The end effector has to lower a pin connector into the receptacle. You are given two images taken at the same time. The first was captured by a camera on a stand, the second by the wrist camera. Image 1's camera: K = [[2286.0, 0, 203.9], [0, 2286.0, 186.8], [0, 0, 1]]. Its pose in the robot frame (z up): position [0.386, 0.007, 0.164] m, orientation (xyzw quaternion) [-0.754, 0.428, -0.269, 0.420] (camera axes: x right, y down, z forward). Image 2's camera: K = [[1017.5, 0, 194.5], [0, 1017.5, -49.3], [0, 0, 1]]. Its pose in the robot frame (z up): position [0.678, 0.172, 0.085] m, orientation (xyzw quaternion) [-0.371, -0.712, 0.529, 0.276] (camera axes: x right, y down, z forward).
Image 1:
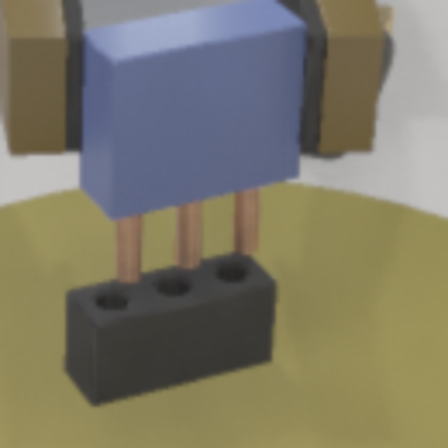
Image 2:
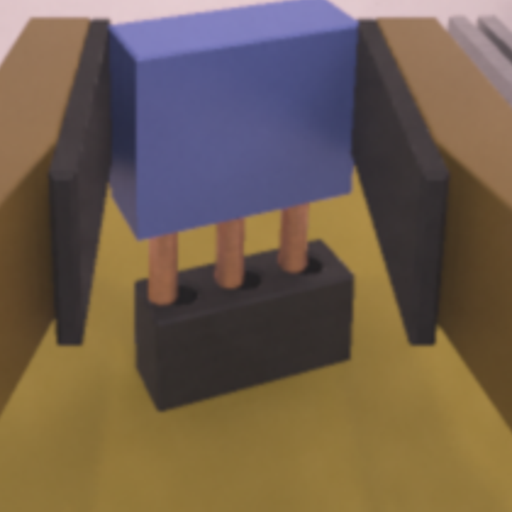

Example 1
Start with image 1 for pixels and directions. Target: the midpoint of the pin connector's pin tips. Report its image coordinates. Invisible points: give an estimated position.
(187, 262)
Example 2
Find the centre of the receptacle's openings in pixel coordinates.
(172, 285)
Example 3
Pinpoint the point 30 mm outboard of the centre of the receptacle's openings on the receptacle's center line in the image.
(182, 64)
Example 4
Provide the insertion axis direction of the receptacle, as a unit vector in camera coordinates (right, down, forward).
[-0.05, 0.86, 0.50]
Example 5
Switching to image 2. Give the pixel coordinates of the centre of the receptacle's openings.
(245, 276)
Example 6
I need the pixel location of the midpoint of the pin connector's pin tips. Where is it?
(228, 278)
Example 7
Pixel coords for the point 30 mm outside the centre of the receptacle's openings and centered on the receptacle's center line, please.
(249, 36)
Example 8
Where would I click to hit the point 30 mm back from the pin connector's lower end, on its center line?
(236, 35)
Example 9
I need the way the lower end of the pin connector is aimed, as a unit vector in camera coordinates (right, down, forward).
[-0.02, 0.95, 0.32]
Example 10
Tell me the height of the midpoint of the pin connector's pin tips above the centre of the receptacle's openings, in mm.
1.6 mm
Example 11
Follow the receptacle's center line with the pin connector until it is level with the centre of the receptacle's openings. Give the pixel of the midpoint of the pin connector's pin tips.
(228, 291)
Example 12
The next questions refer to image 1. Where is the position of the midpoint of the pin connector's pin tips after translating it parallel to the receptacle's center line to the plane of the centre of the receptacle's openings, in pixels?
(186, 273)
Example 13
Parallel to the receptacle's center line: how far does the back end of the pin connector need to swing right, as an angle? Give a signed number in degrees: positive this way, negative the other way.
1.1
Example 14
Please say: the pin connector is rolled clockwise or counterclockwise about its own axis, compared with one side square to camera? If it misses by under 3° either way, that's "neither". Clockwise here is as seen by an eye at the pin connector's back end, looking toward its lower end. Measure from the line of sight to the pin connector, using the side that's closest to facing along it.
Counterclockwise
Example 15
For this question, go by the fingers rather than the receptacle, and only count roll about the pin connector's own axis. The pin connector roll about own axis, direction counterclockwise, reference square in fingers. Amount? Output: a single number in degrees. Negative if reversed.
22.1
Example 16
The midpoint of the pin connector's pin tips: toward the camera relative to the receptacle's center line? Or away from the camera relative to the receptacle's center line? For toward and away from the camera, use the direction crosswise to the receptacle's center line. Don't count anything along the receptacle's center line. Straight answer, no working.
Away
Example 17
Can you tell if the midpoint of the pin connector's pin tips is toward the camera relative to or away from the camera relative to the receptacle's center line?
Away
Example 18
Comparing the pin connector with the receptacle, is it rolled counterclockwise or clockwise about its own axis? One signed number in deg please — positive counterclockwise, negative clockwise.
1.0
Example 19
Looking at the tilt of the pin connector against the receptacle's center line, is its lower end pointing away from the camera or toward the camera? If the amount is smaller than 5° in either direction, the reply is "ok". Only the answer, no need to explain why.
ok
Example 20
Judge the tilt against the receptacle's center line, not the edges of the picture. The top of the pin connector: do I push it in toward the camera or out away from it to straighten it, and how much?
In toward the camera, 1.9 degrees
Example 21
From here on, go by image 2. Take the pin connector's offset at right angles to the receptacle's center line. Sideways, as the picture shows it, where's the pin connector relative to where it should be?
Too far left
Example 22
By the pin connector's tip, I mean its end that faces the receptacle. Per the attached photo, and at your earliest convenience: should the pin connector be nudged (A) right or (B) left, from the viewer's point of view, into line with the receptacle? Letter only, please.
A
